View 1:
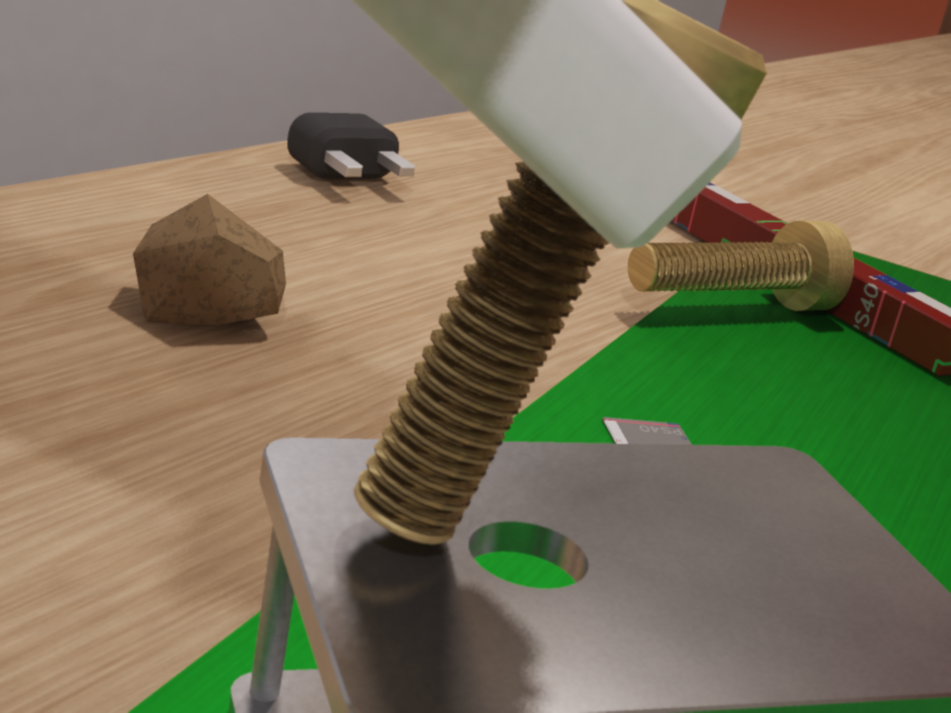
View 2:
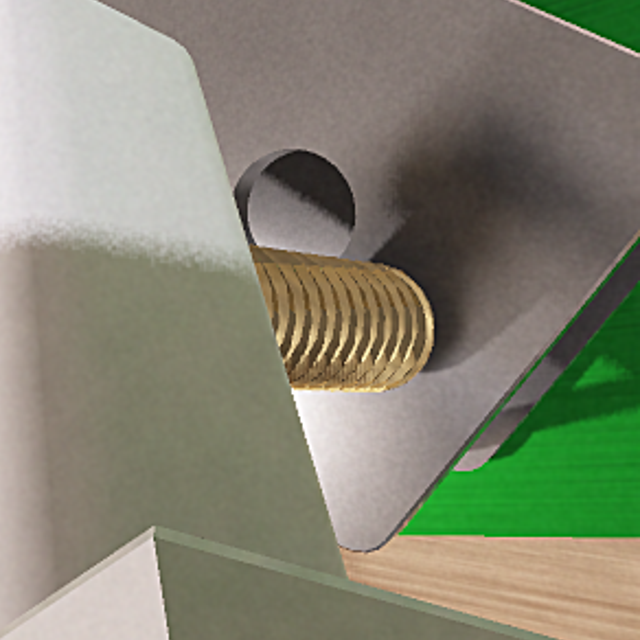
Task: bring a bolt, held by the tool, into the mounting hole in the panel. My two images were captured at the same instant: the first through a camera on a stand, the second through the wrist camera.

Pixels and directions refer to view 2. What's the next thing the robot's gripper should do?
Swing the bolt's back end 12 degrees toward the bottom of the picture and 12 degrees to the near side, pivoting on its leading end. Shift the bolt 17 mm toward the top of the picture and 9 mm to the far side. Then guide it straight in.
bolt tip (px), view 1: [402, 513]
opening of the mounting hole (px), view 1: [528, 553]
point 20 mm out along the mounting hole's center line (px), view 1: [556, 430]
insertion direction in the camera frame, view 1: [-0.18, 0.90, 0.39]
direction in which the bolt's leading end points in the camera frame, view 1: [-0.44, 0.85, 0.28]
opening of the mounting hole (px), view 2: [289, 213]
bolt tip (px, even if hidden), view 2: [376, 328]
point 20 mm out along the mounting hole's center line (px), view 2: [217, 220]
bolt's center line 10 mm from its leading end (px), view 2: [325, 323]
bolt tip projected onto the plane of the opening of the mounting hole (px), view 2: [386, 324]
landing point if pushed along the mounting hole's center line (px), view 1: [398, 535]
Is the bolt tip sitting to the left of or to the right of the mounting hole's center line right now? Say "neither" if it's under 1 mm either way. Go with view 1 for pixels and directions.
left
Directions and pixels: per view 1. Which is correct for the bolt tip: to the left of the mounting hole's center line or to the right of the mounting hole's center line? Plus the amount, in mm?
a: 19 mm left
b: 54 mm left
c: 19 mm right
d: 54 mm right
a
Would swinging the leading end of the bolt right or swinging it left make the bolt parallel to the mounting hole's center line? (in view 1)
right
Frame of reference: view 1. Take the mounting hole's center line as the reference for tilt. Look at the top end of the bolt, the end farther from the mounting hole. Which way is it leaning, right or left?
Right
